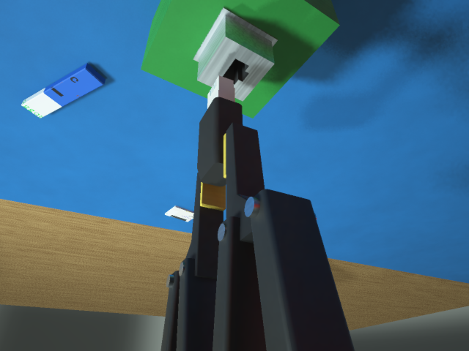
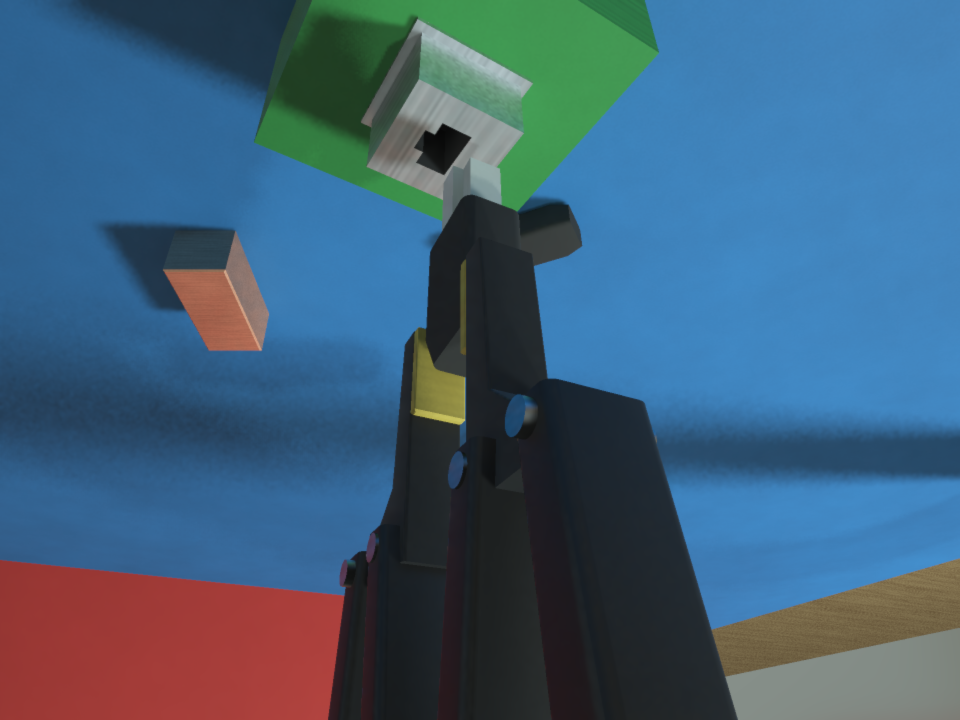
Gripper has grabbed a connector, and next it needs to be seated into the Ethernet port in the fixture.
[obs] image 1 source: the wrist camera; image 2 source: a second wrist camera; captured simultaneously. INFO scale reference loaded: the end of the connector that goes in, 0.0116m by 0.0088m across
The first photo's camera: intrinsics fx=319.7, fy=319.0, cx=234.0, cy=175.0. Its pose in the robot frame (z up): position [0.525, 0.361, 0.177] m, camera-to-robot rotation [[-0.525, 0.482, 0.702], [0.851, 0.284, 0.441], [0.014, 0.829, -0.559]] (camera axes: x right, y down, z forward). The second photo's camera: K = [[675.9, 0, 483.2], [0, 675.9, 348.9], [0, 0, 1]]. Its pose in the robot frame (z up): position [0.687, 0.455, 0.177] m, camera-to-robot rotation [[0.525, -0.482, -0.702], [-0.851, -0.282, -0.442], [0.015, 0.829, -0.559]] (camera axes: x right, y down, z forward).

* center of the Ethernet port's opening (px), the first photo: (234, 72)
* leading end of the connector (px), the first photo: (220, 87)
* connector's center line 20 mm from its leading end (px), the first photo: (220, 123)
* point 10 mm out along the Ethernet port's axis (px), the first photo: (235, 87)
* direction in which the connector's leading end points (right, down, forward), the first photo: [-0.02, -0.86, 0.51]
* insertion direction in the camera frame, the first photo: [-0.01, -0.83, 0.56]
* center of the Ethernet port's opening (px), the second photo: (443, 150)
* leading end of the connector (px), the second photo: (472, 183)
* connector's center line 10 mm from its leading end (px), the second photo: (473, 216)
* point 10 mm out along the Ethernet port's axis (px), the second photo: (442, 182)
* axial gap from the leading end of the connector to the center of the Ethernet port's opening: 10.0 mm
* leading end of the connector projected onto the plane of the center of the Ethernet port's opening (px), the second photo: (472, 150)
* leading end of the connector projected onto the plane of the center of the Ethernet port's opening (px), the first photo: (220, 71)
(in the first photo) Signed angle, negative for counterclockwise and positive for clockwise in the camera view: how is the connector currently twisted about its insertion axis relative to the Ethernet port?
-5.6°
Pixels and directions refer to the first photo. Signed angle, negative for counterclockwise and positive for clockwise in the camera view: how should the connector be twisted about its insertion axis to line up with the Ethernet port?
5.6°
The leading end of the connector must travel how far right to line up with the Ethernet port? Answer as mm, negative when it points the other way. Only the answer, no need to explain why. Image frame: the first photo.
6.2
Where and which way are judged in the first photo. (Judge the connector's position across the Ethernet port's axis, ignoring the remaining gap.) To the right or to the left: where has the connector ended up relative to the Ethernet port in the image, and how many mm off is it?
To the left, 6.2 mm
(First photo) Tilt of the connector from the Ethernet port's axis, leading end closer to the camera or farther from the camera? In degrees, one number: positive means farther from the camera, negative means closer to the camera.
-3.0
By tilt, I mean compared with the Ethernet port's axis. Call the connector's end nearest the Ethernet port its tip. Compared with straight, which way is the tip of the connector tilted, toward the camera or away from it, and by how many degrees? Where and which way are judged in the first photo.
Toward the camera, 3.0°
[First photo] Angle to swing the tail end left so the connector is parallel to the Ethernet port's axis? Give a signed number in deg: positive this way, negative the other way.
0.2
